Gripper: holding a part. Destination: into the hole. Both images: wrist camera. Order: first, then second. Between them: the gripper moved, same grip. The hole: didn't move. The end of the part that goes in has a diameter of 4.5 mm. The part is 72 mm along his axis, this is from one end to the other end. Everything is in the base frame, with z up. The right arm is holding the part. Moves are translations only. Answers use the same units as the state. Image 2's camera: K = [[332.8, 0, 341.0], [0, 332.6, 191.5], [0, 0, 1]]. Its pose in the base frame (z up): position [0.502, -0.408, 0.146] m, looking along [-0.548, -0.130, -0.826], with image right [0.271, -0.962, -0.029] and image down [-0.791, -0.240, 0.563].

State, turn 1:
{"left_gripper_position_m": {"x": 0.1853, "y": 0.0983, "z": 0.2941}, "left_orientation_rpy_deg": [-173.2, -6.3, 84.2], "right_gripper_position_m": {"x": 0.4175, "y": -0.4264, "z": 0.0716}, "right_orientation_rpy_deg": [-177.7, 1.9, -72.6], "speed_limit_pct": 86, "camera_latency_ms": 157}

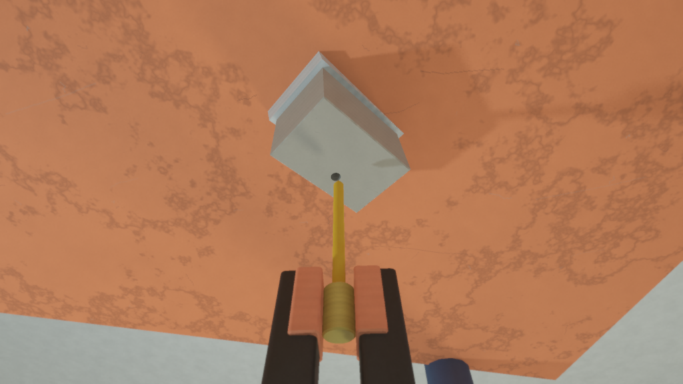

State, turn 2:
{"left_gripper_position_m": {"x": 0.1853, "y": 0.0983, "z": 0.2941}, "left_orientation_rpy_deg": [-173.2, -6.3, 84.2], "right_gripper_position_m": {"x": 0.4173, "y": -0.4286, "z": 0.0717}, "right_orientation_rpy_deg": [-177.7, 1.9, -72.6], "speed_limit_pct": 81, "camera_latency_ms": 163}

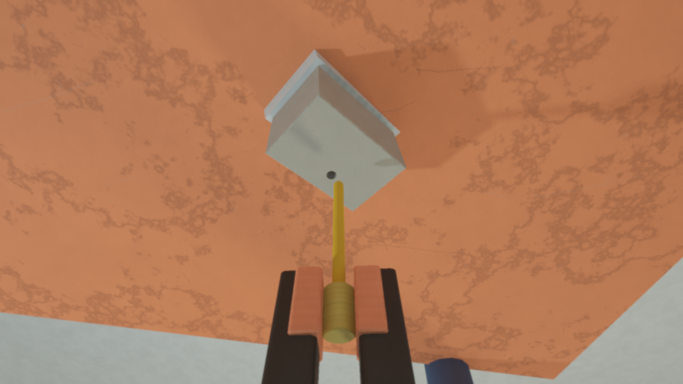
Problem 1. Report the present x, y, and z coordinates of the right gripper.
{"x": 0.4173, "y": -0.4286, "z": 0.0717}

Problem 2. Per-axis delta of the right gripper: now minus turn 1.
{"x": -0.0002, "y": -0.0022, "z": 0.0001}
